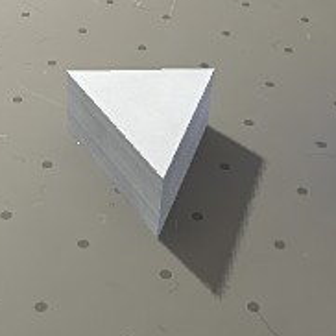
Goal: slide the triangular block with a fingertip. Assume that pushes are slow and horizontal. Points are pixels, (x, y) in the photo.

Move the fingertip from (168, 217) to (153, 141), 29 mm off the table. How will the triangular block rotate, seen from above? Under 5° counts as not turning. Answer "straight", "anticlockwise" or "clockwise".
straight
